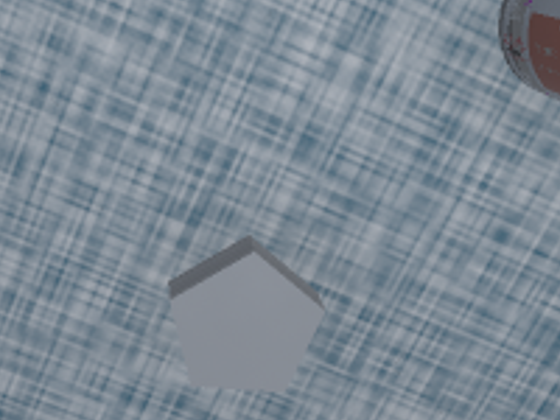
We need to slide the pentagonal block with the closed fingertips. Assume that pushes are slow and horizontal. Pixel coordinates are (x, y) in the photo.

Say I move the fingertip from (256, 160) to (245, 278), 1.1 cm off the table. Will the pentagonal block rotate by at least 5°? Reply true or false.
false
